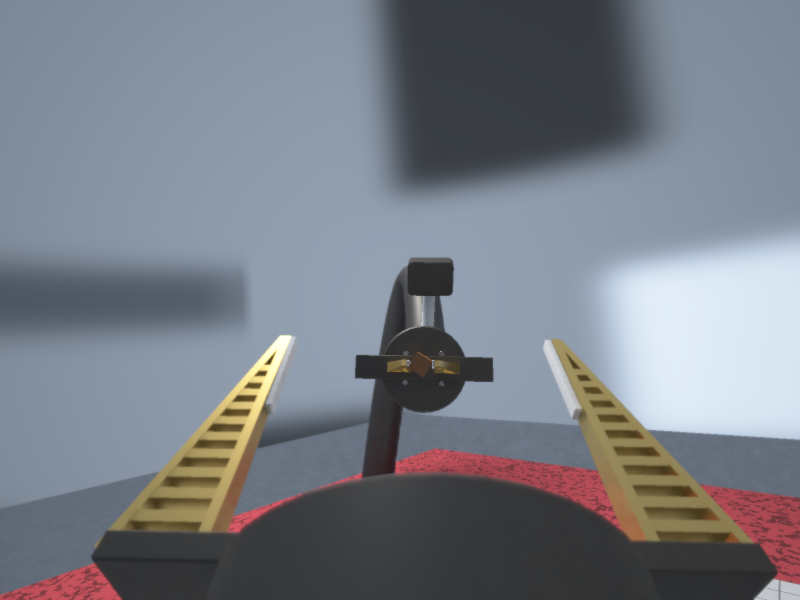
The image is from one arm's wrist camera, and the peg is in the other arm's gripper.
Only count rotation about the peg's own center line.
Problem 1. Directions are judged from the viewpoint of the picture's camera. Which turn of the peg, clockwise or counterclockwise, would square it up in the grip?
Counterclockwise
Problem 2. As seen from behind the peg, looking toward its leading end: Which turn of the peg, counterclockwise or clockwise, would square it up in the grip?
Clockwise
